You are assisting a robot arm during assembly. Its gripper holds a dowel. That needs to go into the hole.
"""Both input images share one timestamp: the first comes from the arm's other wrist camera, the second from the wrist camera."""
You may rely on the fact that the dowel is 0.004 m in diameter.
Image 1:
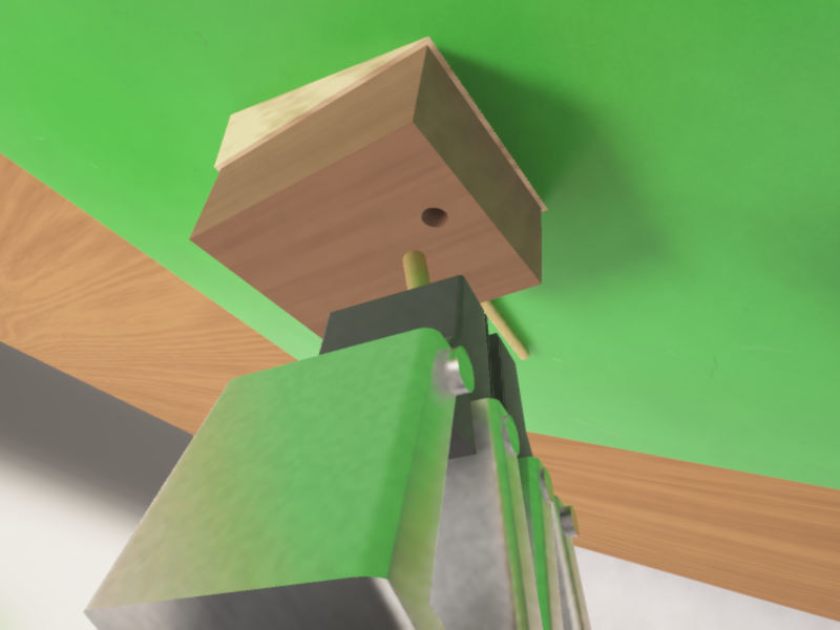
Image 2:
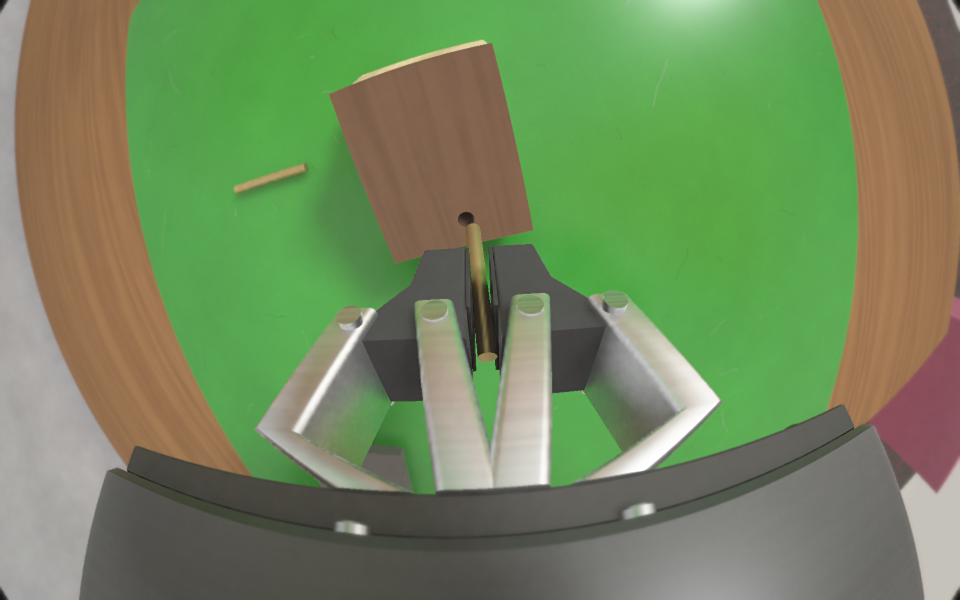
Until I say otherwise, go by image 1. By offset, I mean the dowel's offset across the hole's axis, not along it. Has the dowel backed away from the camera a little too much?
No

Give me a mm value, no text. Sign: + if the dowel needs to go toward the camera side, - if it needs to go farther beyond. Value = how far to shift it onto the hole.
-0.6

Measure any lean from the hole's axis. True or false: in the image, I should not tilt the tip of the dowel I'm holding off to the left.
True

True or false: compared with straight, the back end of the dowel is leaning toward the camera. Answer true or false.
true

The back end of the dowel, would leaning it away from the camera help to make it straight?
Yes

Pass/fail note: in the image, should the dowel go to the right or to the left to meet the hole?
To the right
